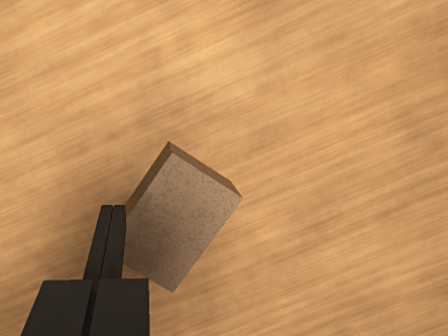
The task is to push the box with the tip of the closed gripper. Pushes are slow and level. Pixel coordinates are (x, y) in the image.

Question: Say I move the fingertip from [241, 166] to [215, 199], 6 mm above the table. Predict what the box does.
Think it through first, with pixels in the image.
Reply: In the image, it goes mostly down.
The center of mass is at [170, 214]. Projected to the push's height, it's at [169, 207].
The push's line passes right of the center of mass.
Pushing down, right of the center of mass, turns it clockwise.
Answer: It slides, and turns clockwise by about 15° (seen from above).
